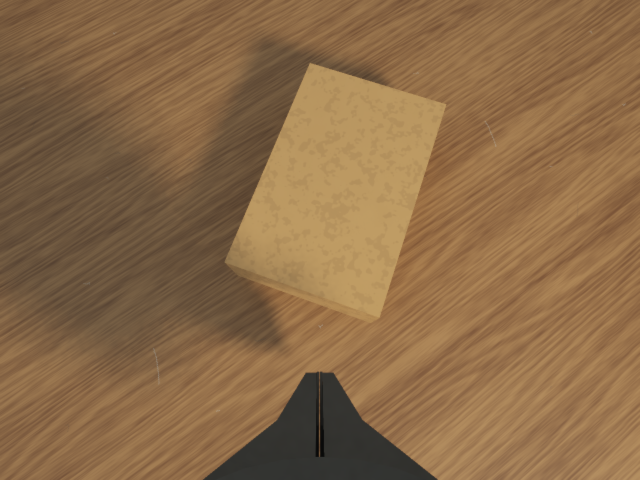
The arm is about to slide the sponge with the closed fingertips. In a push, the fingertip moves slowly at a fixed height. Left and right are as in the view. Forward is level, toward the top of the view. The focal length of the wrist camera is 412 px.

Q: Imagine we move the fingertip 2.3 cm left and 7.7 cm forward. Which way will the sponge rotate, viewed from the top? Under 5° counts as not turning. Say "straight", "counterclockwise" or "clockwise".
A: clockwise

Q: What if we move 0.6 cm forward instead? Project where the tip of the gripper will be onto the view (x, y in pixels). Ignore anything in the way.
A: [319, 373]

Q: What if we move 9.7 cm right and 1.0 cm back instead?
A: [571, 416]

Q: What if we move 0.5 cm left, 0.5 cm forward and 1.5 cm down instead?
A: [308, 373]

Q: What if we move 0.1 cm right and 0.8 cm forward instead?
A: [322, 367]
